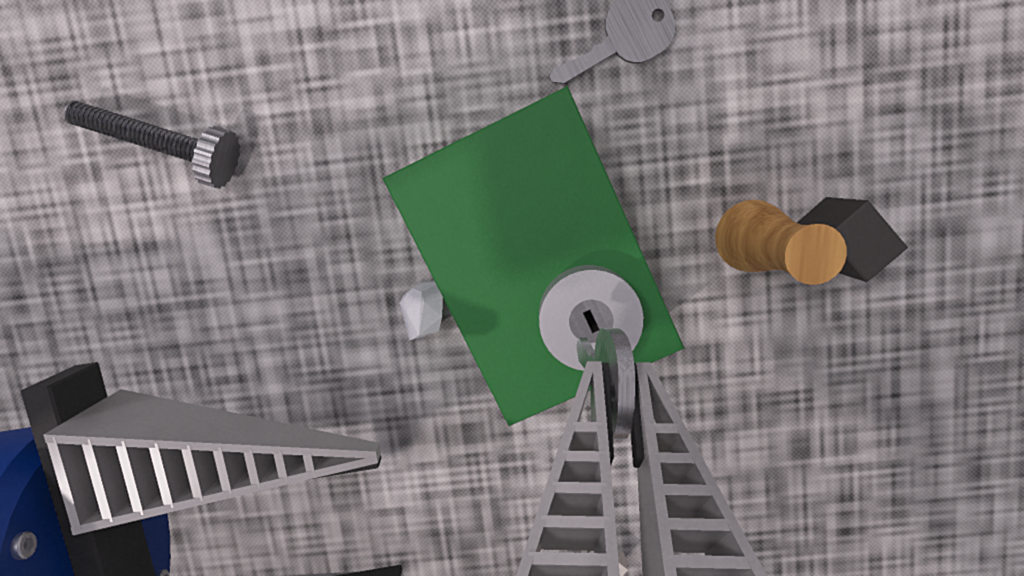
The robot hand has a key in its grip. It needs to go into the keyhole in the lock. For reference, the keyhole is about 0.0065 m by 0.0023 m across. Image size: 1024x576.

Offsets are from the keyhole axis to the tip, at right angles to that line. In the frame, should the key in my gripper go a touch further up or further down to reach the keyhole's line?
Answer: up
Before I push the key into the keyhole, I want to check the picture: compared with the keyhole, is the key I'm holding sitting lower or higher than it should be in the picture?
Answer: lower
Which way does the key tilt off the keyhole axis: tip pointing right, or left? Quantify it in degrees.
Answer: 7° left
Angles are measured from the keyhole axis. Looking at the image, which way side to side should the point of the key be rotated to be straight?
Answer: Right
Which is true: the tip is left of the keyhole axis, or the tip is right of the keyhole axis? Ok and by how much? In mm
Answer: 4.2 mm left
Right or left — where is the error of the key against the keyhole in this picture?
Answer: Left
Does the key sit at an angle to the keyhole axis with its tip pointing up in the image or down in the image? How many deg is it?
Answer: 3° down
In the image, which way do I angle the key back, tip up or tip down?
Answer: Tip up
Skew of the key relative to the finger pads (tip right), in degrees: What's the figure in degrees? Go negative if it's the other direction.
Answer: -7
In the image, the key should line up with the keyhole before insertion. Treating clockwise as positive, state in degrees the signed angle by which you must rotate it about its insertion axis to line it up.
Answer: -26°
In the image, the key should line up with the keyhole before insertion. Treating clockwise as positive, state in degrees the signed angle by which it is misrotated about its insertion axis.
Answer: +26°
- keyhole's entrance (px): (591, 321)
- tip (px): (580, 345)
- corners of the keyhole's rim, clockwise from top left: (582, 312), (590, 309), (599, 330), (592, 333)
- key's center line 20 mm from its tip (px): (598, 366)
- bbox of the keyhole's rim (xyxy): [582, 309, 599, 333]
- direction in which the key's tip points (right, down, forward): [-0.10, -0.14, 0.99]
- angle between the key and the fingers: 49°
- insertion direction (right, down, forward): [0.02, -0.19, 0.98]
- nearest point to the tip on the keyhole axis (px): (597, 338)
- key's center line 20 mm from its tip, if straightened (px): (587, 371)
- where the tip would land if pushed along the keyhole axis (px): (575, 327)
